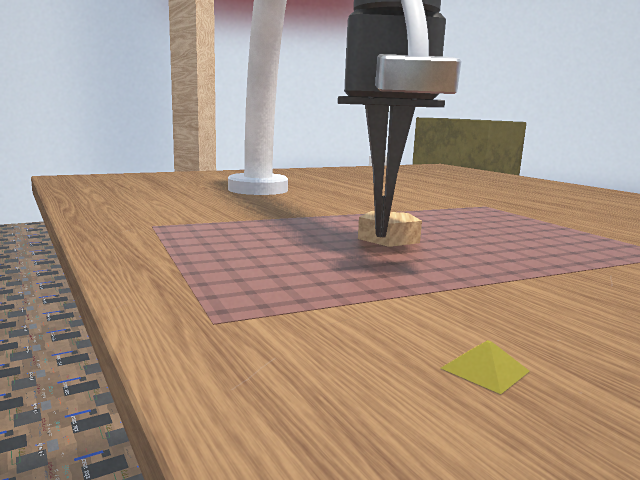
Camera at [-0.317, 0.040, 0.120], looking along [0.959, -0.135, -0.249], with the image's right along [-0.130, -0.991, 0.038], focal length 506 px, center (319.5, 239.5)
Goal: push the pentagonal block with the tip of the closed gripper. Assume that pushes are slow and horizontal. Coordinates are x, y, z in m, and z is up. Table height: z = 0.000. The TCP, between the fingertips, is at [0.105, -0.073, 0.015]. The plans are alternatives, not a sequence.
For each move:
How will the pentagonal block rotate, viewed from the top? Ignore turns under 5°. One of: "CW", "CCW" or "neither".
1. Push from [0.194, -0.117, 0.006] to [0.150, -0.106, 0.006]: CW
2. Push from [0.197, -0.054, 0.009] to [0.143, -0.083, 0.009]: CCW
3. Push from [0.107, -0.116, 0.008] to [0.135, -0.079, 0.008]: CW
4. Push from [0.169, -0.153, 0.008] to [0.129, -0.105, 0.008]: CW
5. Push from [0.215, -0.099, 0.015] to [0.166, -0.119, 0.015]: CW
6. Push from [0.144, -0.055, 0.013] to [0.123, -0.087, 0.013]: CCW
